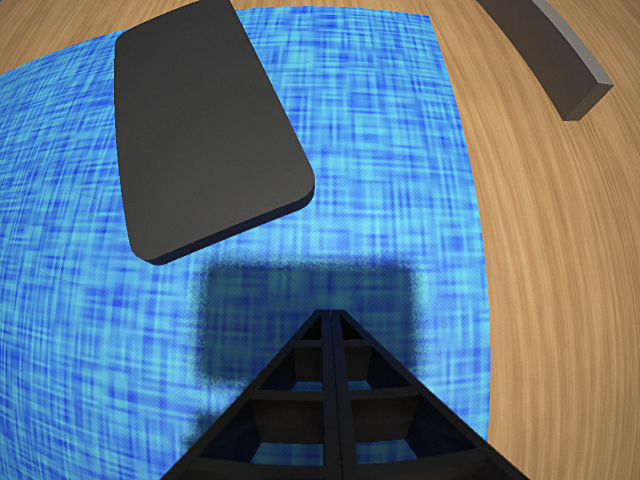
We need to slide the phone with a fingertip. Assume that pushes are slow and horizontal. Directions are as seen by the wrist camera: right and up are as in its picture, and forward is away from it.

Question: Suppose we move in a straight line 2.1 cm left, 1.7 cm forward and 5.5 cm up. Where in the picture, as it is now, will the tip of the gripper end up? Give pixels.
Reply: [267, 149]

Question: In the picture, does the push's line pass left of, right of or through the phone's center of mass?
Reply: Right of it

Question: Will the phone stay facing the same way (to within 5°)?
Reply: No
